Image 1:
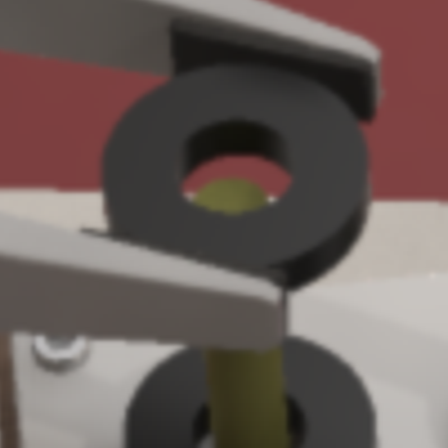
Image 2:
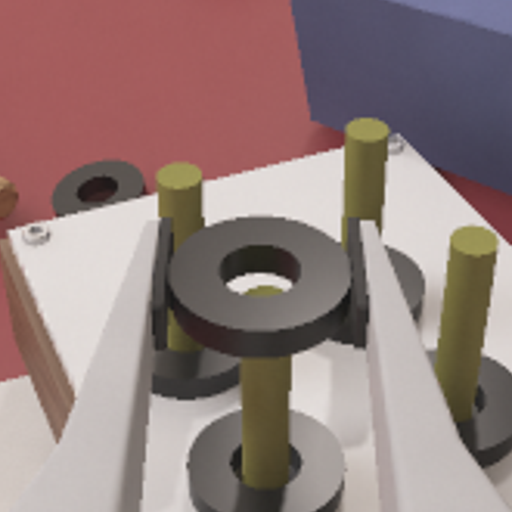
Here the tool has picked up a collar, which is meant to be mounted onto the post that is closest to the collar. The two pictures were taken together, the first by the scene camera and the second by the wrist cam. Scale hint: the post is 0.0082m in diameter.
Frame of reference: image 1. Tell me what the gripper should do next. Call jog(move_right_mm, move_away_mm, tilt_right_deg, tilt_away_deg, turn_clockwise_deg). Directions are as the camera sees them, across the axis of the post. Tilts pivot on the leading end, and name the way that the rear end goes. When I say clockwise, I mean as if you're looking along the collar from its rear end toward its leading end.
jog(-0.8, -0.6, 0, 0, 0)
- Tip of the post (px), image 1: [230, 208]
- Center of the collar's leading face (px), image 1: [237, 201]
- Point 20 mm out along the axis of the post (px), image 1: [218, 78]
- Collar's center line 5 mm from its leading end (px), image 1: [235, 170]
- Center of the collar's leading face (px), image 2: [260, 299]
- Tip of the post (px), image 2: [265, 302]
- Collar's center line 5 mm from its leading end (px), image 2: [260, 273]
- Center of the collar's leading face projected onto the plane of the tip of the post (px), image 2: [260, 300]
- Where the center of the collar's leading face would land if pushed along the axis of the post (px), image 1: [237, 203]
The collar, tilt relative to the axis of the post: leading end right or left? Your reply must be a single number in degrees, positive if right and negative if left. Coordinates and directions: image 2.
-0.2
